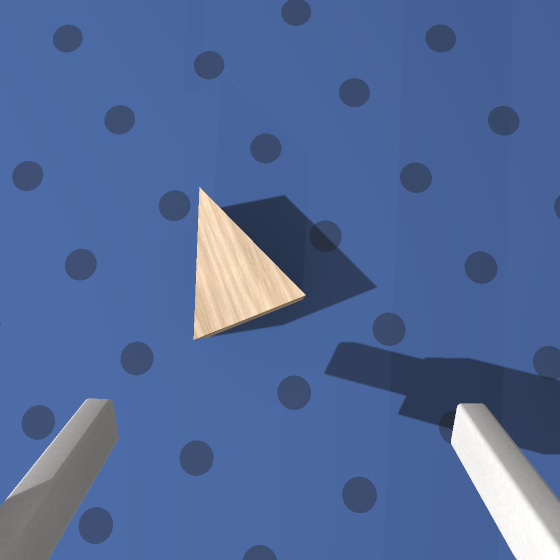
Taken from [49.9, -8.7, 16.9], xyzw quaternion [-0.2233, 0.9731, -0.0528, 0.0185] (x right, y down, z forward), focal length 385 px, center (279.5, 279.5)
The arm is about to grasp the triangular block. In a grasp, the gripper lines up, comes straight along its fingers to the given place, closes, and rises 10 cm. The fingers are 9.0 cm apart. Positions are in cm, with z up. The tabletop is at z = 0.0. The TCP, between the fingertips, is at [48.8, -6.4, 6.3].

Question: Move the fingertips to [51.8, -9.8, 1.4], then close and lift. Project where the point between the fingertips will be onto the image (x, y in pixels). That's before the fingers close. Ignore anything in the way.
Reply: [254, 278]

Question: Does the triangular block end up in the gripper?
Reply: Yes
